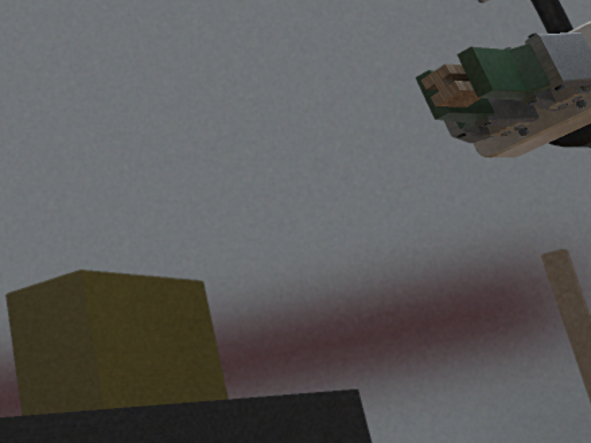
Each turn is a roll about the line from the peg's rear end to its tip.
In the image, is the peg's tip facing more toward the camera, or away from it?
Toward
